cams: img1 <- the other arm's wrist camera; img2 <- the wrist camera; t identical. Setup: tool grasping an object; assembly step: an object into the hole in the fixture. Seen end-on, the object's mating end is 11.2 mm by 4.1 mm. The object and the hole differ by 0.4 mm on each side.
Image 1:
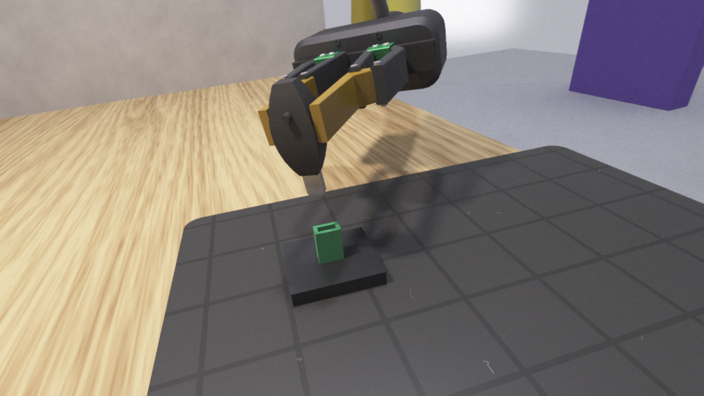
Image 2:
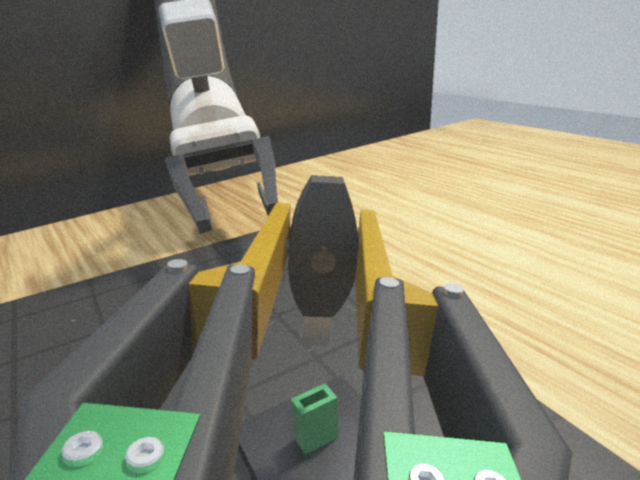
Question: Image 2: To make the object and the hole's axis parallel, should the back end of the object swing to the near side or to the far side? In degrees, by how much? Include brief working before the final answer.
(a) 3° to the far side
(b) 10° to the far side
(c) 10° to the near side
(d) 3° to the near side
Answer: If it were straight, the object would be seen about 51° from end-on
It's seen about 54° from end-on
Its back end leans 54 - 51 = 3° to the far side, so its tip points to the near side
So: d

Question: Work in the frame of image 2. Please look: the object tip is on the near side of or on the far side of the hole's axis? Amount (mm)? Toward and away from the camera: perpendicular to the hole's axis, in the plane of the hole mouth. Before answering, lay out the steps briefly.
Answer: Image 2: tip at (315,343), hole at (314,398)
Image 1: tip at (317,194), hole at (326,227)
Let g be the gap along the axis, d the offset away from image 2's camera, and s the offset to the right in image 2
s ≈ 1.9 mm
In image 2 it looks 20.5 mm out along the axis: 0.7 g + 0.72 d = 20.5
In image 1 it looks 20.6 mm out along the axis: 0.83 g - 0.52 d + 0.18 s = 20.6
Solving: g = 26.3 mm, d = 2.9 mm
So: 2.9 mm to the far side

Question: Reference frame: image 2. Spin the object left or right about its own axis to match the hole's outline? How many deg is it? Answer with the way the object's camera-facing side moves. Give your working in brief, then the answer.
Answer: Across its tip, its midline runs from (304,343) to (325,344)
Matched to the hole, that would run from (305,346) to (324,340)
So it's rolled about 28° left
So: 28° right

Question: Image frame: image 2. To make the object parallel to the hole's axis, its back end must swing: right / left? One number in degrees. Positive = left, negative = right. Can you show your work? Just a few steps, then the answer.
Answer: Tip at (315,343)
50 mm back along its center line: (323,228)
If it were straight, that would be at (308,231)
The difference has a component of 15.9 px right
At about 2.82 px/mm, that's 15.9 / 2.82 = 5.6 mm
Its back end leans asin(5.6 / 50) = 6° that way, so its tip points left
So: +6

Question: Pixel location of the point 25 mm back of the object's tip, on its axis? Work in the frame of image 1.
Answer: (307,157)

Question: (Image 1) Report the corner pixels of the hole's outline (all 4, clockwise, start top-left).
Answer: (316,227), (334,223), (336,227), (318,231)

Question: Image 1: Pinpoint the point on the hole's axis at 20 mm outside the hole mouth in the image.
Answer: (323,201)

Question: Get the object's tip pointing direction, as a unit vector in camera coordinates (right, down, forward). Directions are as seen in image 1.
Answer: [0.21, 0.84, 0.50]

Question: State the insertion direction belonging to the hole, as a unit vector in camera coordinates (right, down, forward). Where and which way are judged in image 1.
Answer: [0.09, 0.87, 0.49]

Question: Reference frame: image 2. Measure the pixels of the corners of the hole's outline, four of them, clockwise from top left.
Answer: (298,400), (323,388), (329,396), (304,408)

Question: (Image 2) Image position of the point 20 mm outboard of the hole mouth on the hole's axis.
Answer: (311,361)

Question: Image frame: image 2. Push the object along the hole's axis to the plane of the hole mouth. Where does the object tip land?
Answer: (318,392)

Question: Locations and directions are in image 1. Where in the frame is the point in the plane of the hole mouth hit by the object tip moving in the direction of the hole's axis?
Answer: (322,230)
